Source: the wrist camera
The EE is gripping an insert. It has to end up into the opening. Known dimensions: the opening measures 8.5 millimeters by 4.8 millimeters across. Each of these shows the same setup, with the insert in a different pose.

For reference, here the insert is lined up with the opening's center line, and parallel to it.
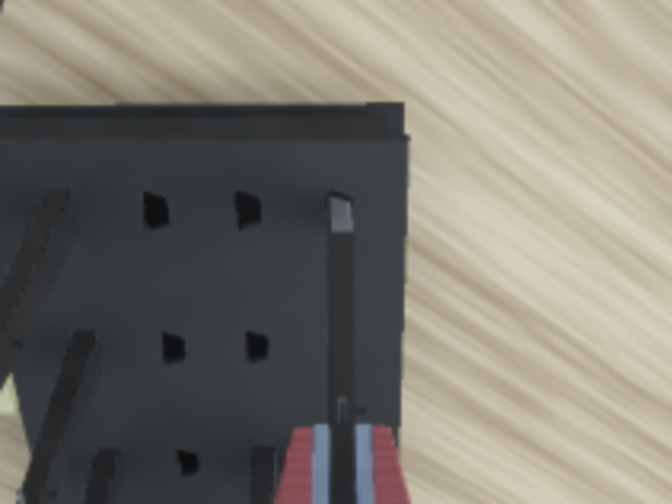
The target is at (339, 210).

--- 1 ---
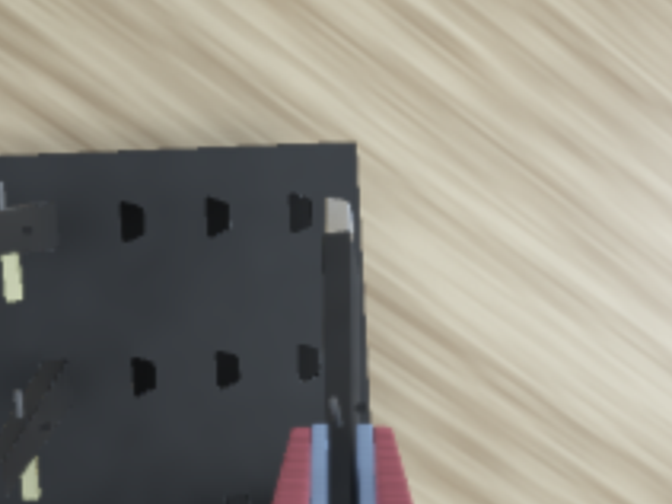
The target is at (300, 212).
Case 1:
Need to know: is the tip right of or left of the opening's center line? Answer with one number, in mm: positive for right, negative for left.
4
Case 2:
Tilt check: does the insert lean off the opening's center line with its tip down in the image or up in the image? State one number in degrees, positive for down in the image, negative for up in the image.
-28
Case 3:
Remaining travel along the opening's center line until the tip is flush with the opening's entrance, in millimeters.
Can't tell exactly when looking along the axis: probably 6 to 28 mm. A side view would settle it.

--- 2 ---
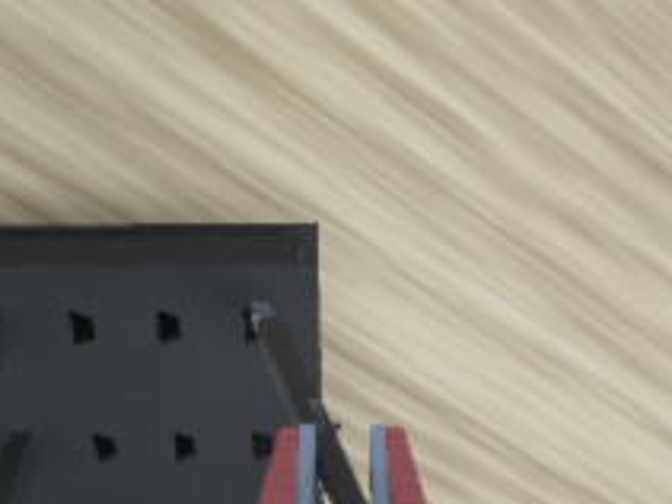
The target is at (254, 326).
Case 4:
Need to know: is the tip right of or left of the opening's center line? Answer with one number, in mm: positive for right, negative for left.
2
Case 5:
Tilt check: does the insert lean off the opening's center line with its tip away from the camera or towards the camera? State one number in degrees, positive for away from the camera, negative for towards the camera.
20
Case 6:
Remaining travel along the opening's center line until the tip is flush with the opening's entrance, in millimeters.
5 mm

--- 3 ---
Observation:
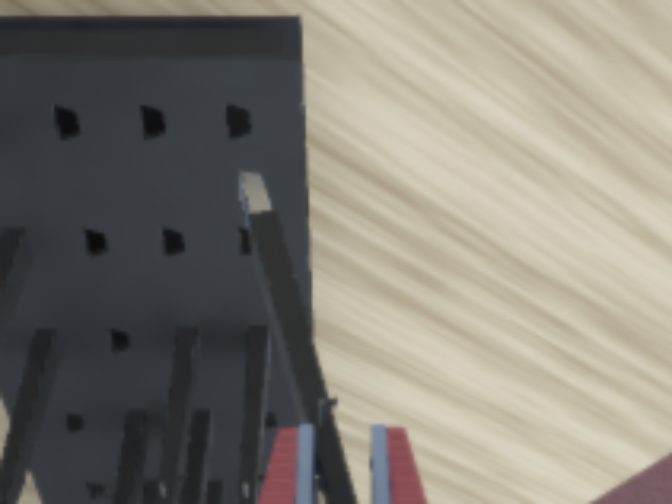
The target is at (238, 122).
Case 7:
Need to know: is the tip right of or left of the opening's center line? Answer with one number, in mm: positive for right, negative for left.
4
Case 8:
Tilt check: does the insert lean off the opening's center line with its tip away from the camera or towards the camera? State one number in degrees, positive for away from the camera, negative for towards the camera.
7
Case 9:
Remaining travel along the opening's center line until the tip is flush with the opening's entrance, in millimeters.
25 mm

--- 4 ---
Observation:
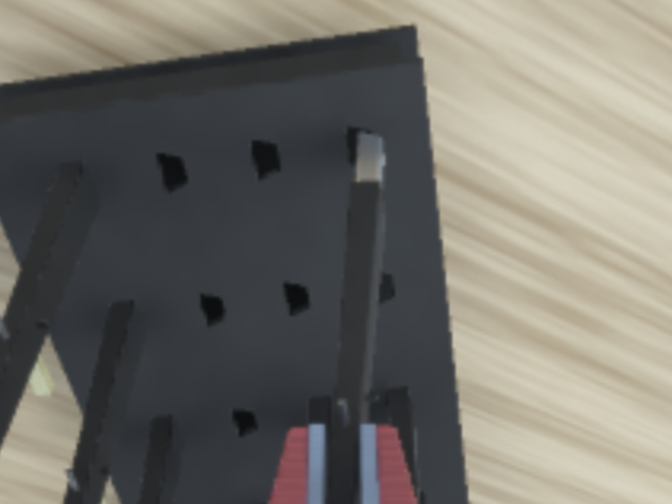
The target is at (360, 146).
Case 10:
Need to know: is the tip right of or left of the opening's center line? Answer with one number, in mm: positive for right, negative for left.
2
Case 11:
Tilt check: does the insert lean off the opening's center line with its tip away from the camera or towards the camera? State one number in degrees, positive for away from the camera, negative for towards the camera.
-8
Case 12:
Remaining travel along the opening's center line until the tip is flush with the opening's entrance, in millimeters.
2 mm

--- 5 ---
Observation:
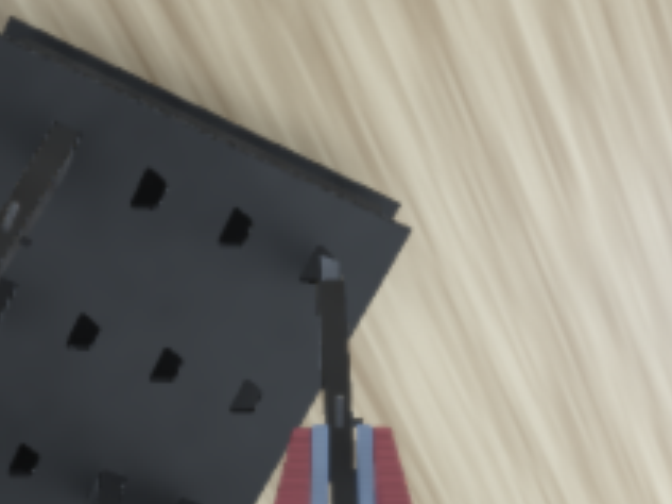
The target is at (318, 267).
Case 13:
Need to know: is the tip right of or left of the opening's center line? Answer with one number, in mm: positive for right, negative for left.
2
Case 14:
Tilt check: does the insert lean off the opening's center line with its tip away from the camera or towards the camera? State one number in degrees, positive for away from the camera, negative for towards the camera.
2
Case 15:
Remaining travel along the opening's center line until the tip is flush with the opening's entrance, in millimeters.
0 mm

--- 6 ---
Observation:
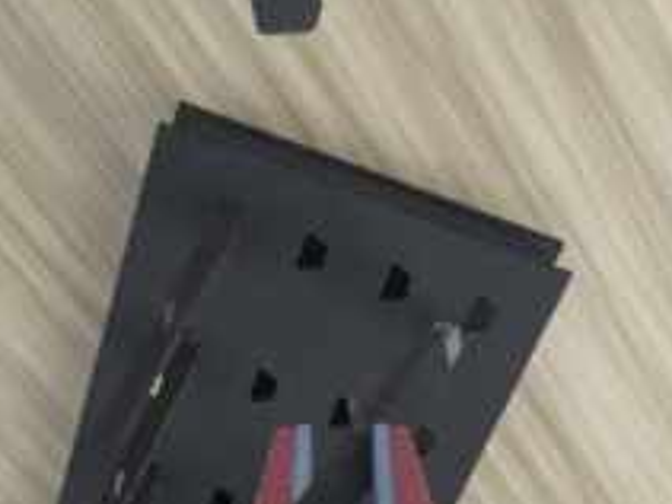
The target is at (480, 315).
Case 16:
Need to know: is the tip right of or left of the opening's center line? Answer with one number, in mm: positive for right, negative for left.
-6
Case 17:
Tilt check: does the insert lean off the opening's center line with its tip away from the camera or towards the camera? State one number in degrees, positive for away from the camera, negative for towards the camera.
14
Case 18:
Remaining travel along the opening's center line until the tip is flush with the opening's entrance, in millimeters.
3 mm

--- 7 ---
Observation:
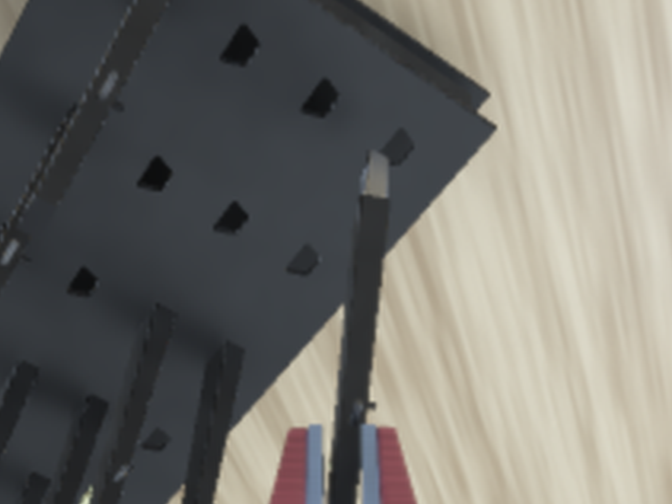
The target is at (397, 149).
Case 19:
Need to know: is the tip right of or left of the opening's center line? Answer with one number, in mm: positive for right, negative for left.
-4
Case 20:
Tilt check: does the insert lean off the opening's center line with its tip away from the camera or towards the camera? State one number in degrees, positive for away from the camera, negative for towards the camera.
-6
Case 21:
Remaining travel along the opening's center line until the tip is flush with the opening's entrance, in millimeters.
10 mm
